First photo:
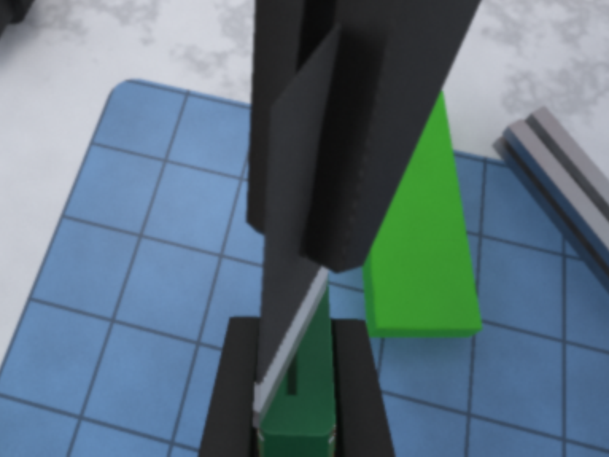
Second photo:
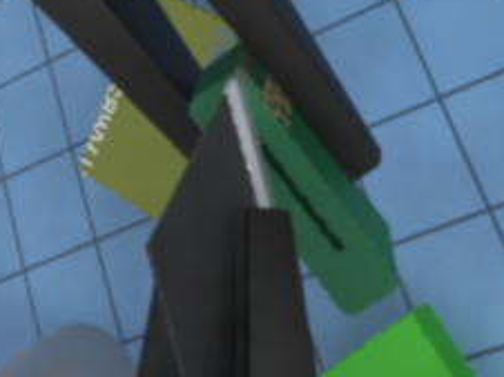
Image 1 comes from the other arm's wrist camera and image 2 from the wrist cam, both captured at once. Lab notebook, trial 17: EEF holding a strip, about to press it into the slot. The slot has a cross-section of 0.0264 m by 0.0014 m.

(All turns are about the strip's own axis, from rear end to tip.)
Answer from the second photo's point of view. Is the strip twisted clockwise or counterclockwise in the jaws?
counterclockwise
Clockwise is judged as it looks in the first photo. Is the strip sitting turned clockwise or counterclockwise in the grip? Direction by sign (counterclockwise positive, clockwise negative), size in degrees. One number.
16
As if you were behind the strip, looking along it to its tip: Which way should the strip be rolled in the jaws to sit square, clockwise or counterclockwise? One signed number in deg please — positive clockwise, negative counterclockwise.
16
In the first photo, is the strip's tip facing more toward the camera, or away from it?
away
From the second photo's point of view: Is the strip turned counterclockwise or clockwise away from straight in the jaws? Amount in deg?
16° counterclockwise
